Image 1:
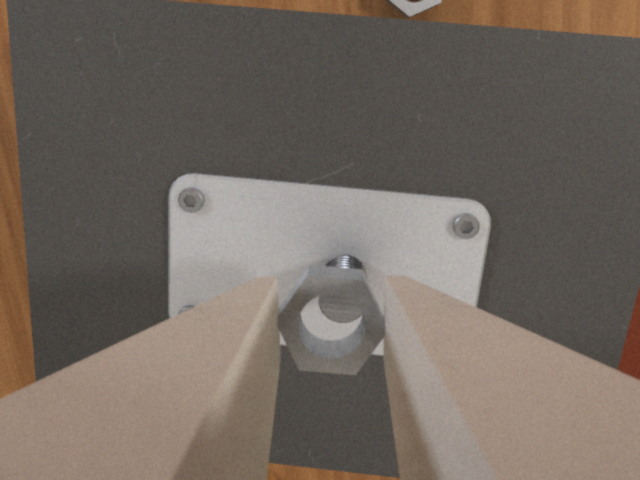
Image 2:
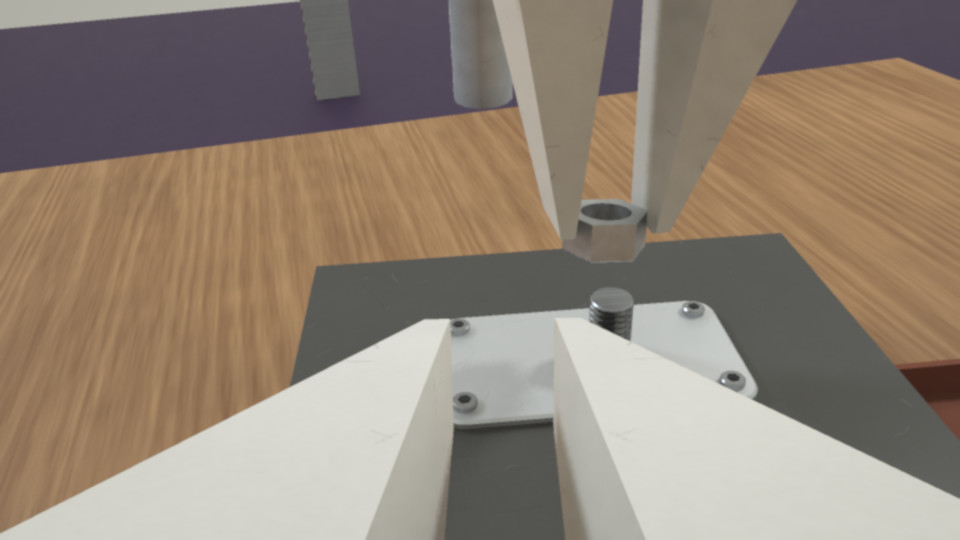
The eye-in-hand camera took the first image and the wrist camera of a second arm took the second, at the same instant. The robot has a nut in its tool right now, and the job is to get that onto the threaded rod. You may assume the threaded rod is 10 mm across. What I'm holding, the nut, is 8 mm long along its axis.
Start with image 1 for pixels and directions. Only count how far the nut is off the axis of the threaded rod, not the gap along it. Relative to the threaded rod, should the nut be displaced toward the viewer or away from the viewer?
Away from the viewer

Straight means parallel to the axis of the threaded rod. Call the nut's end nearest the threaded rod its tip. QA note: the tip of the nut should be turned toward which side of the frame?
Right

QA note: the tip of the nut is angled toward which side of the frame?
Left

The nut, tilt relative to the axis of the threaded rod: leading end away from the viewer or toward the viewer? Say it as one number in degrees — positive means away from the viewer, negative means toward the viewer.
7

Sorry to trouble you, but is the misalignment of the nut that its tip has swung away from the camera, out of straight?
Yes
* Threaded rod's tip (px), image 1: [342, 301]
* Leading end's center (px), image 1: [331, 310]
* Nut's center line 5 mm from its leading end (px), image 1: [331, 319]
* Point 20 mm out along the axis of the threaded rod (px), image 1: [338, 349]
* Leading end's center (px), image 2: [603, 248]
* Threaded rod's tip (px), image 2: [612, 298]
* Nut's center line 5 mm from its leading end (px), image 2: [605, 226]
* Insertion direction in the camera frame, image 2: [0.04, 0.85, 0.53]
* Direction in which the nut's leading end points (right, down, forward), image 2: [0.00, 0.91, 0.41]
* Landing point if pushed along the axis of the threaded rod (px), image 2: [601, 291]
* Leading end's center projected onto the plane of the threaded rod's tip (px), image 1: [334, 286]
